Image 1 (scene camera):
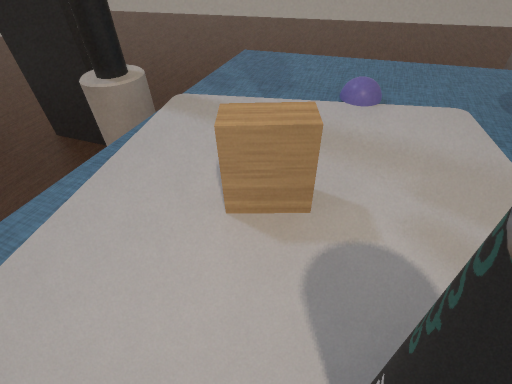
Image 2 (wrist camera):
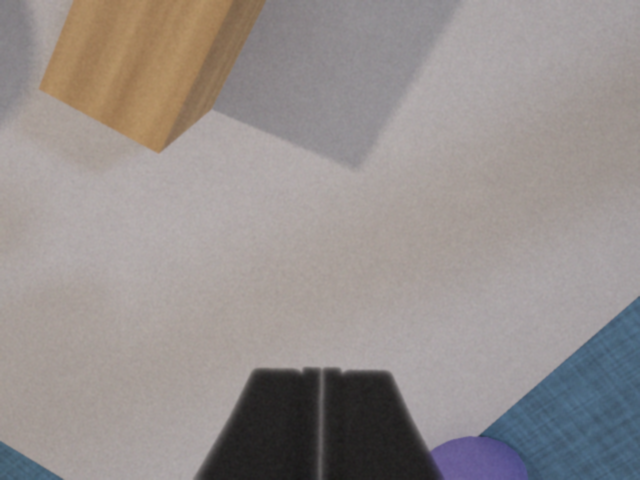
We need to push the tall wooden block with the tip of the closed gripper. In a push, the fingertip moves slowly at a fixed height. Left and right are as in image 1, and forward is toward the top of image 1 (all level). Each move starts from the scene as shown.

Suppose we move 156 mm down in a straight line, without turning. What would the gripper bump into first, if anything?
The tall wooden block

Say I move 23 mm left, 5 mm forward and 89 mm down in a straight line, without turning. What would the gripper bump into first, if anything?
Nothing

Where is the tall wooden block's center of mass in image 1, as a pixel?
(267, 161)

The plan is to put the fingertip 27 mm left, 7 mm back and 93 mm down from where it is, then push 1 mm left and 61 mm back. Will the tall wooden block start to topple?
Yes

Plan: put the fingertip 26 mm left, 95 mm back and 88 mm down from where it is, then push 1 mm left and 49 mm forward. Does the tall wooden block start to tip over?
Yes.

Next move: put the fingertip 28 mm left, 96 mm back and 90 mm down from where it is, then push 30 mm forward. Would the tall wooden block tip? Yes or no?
Yes

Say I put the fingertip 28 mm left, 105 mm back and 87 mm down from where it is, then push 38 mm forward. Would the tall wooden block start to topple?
Yes
